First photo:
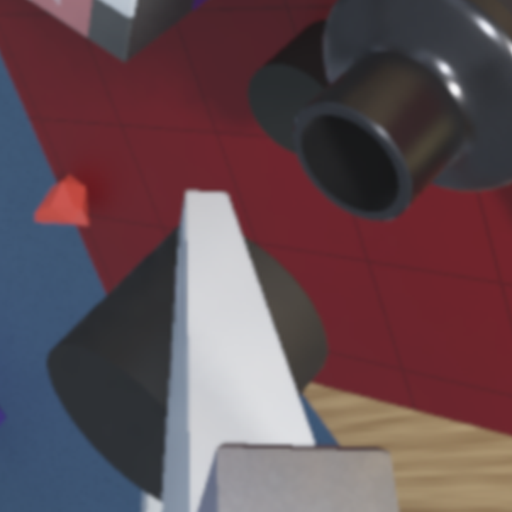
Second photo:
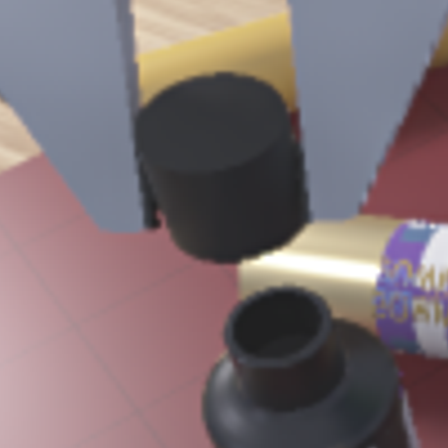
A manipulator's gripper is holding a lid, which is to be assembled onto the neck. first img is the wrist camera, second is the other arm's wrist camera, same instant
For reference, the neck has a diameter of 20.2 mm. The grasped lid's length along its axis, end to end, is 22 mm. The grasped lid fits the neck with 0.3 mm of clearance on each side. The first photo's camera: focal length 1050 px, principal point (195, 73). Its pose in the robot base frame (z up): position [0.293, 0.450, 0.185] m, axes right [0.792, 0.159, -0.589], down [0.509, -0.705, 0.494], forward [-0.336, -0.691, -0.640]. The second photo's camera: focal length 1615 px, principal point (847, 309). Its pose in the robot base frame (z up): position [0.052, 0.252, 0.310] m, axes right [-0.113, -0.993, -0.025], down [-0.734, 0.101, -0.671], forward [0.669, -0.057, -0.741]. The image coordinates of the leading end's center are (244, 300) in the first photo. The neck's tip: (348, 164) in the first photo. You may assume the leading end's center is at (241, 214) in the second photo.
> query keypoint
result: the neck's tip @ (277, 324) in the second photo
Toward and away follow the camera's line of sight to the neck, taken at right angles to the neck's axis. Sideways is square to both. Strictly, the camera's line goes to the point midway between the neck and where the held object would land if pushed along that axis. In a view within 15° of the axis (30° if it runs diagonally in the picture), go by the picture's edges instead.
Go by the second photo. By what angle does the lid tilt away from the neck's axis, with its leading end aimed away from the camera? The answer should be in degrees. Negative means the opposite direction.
-2.1
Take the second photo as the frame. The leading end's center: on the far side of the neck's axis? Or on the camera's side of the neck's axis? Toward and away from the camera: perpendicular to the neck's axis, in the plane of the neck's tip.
Far side
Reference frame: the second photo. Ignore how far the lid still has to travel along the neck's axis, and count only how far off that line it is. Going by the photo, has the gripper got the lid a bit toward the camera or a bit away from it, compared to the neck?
A bit away from the camera, 3.2 mm.
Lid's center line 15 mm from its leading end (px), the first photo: (167, 384)
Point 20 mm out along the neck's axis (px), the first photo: (261, 250)
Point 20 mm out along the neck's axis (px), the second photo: (252, 255)
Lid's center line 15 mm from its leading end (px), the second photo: (220, 152)
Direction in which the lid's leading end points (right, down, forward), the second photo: [-0.05, 0.66, 0.75]
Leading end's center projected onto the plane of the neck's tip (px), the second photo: (275, 311)
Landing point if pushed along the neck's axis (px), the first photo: (368, 174)
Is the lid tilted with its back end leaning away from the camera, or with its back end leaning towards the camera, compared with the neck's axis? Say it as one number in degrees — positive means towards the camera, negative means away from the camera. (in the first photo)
0.6
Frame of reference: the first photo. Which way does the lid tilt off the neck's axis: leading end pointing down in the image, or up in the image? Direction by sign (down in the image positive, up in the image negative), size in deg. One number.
-2.1
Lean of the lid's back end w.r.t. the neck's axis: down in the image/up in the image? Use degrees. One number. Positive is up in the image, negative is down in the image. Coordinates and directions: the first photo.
-2.1
